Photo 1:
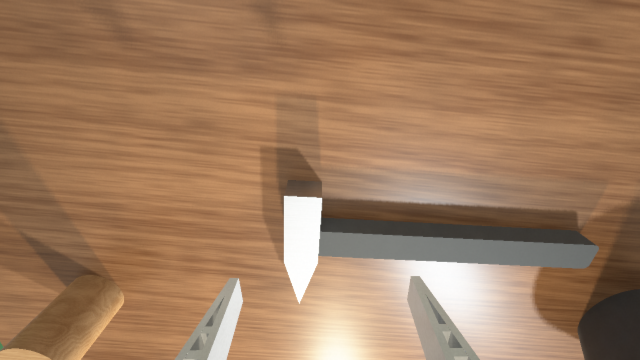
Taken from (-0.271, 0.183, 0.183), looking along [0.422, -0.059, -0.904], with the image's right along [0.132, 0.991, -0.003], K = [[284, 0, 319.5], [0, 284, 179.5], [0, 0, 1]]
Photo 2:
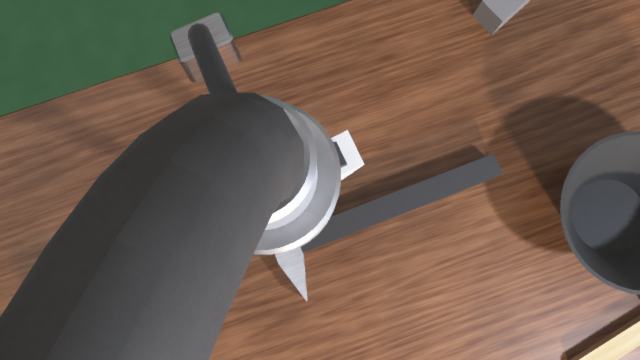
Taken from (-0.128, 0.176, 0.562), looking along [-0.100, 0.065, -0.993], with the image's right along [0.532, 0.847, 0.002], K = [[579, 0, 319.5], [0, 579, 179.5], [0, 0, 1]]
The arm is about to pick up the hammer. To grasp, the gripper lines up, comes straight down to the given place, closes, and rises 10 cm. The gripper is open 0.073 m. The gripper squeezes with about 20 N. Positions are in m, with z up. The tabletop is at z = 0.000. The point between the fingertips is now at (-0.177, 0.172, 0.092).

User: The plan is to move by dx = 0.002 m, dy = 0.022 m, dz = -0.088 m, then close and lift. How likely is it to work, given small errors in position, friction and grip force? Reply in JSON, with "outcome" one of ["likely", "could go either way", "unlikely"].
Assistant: {"outcome": "unlikely"}

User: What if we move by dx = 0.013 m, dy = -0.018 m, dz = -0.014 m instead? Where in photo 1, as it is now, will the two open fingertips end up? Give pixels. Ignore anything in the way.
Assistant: (220, 290) and (365, 288)
